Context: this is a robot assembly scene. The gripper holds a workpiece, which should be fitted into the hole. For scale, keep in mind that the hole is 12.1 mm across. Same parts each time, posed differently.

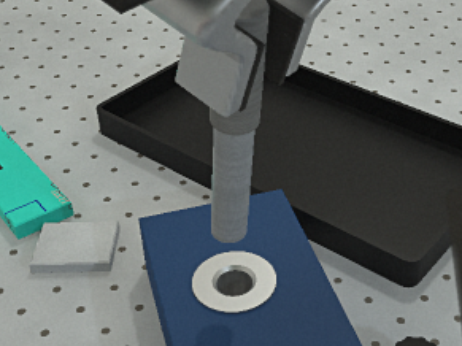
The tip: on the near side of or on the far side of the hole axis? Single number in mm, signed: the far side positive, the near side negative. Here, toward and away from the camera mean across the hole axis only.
-5.3
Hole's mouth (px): x=234, y=280

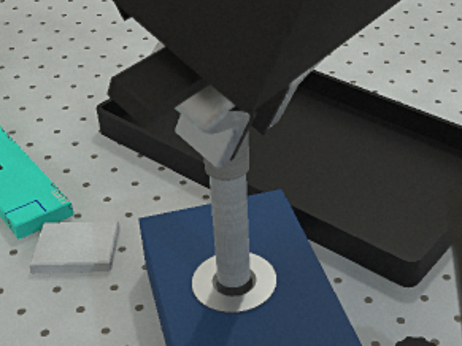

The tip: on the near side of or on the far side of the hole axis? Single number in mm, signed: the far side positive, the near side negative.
0.5
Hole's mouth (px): x=234, y=280

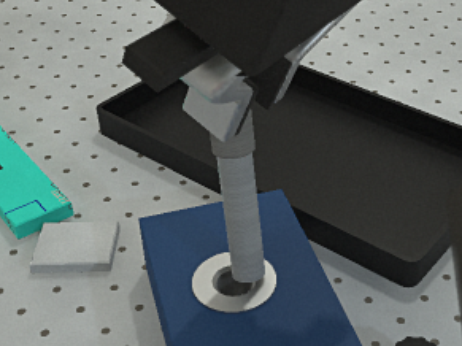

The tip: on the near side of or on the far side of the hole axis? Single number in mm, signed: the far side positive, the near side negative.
0.7
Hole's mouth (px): x=234, y=280

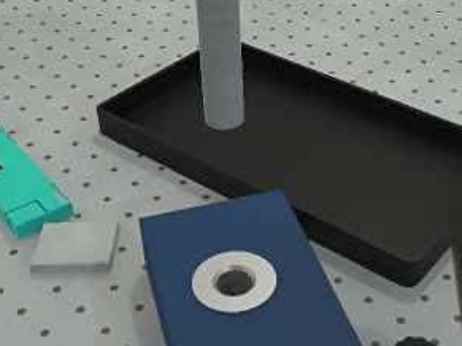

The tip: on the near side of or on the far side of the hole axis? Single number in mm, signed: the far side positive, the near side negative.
0.0
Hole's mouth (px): x=234, y=280

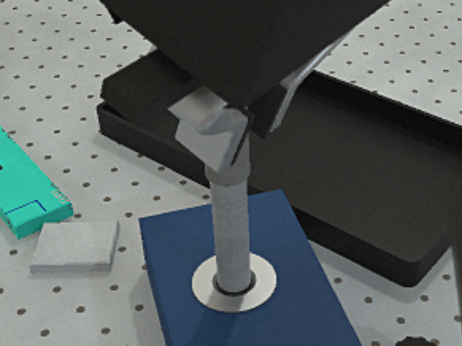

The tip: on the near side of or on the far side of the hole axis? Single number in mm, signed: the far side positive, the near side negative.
0.0
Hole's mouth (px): x=234, y=280

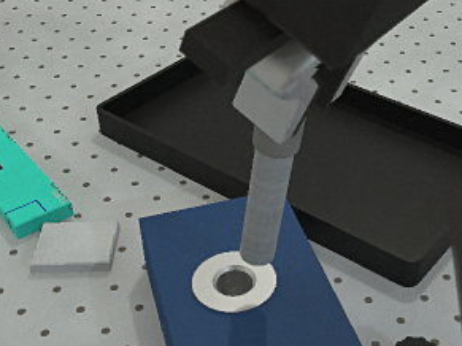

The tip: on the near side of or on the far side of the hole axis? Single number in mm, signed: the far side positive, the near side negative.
-6.0
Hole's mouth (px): x=234, y=280

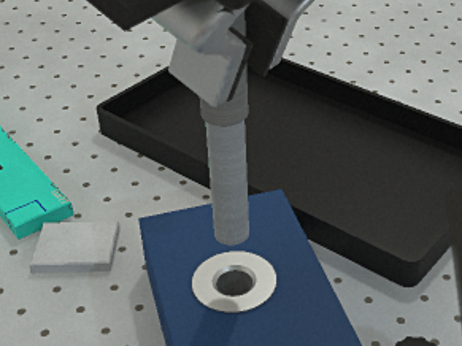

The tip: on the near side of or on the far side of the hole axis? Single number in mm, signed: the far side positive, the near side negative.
-0.4
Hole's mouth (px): x=234, y=280

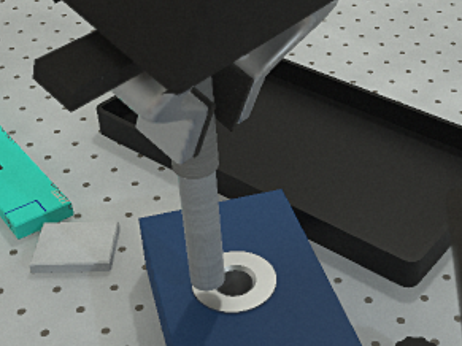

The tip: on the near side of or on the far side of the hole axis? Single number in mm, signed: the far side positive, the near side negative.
-5.3
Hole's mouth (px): x=234, y=280
